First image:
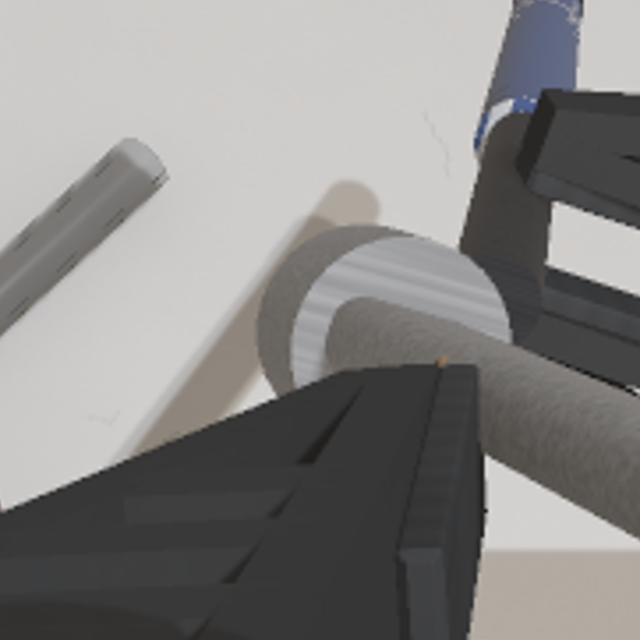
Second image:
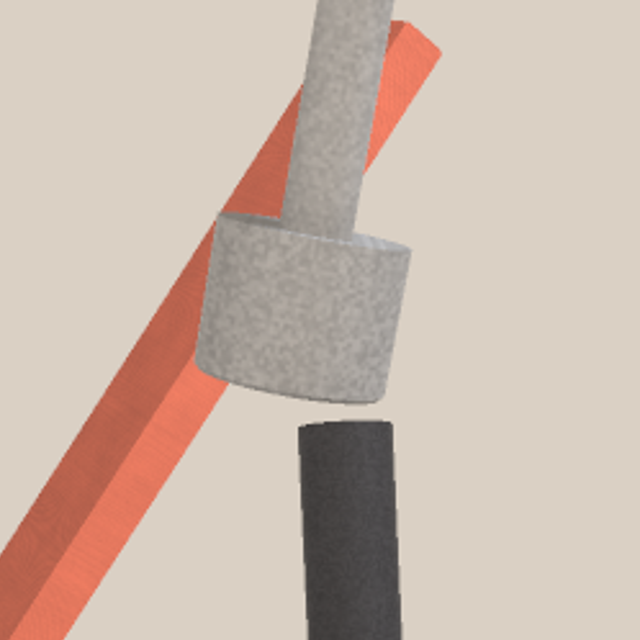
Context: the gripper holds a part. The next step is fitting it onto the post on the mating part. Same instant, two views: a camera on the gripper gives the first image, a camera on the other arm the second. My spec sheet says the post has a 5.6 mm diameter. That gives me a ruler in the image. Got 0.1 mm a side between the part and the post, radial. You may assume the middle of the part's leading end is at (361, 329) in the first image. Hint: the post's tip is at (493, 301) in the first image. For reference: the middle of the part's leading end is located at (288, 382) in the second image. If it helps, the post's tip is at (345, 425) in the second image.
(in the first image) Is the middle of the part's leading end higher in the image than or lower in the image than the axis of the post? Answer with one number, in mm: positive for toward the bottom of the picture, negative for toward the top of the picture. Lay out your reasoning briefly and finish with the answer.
Leading end at (361, 329), post at (493, 301)
Gap along the axis ≈ 3.5 mm
Pushed straight on, it lands at (366, 315)
Its miss has a component of 12.9 px toward the bottom of the picture
Scale that way ≈ 17.01 px/mm
Offset = 12.9 / 17.01 = 0.8 mm
=> 0.8
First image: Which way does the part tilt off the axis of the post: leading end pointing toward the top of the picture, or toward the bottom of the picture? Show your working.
Leading end at (361, 329)
30 mm back along its center line: (519, 405)
If it were straight, that would be at (298, 492)
The difference has a component of 73.7 px toward the top of the picture
At about 21.46 px/mm, that's 73.7 / 21.46 = 3.4 mm
Its rear end leans asin(3.4 / 30) = 7° that way, so its leading end points toward the bottom of the picture
=> Down
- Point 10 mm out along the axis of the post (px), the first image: (485, 344)
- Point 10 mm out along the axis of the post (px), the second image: (337, 253)
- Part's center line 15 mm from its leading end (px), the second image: (332, 133)
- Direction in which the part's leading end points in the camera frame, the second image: [-0.18, 0.94, 0.30]
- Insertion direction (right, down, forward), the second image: [0.05, 1.00, 0.04]
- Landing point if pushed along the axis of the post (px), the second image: (291, 439)
